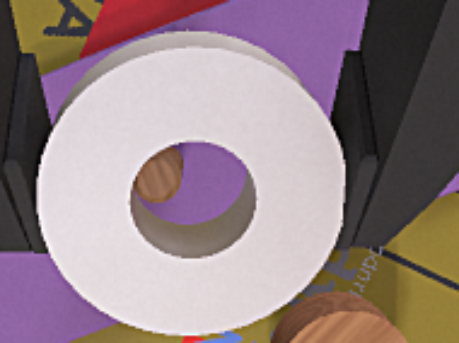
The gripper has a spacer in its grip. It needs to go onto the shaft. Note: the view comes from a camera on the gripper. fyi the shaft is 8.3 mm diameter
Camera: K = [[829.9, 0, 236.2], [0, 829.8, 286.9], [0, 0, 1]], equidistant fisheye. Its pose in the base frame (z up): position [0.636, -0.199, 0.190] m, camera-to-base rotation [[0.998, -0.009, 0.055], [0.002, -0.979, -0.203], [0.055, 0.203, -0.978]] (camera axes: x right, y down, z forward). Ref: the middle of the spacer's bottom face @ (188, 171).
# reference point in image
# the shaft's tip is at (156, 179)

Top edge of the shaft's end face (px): (156, 159)
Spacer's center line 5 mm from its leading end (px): (191, 187)
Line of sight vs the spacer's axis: 20.6 degrees
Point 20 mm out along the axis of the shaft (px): (150, 189)
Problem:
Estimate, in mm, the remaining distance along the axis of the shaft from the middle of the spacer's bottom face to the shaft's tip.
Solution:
Hard to tell when looking along the axis: roughly 35 to 50 mm. A side view would settle it.
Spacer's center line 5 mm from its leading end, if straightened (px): (188, 174)
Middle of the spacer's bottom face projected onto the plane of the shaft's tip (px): (189, 154)
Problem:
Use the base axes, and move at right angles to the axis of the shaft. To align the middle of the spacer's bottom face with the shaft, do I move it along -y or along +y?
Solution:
-y
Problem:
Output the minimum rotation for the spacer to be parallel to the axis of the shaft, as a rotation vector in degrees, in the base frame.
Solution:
[-17, -3, 0]
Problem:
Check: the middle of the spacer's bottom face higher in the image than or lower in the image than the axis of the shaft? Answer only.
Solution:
Higher
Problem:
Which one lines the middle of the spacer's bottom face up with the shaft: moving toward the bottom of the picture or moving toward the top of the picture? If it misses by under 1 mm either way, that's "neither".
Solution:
Down
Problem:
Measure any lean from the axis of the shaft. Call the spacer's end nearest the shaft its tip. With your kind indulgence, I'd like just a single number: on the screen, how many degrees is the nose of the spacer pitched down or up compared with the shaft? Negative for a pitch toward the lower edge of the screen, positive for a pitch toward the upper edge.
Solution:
+16.7°
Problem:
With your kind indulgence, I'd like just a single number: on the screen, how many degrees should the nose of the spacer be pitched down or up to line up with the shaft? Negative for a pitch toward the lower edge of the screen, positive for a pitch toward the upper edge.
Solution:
-16.7°
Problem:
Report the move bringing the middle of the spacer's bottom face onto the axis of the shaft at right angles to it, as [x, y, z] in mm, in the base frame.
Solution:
[-5.5, -4.0, 0.0]
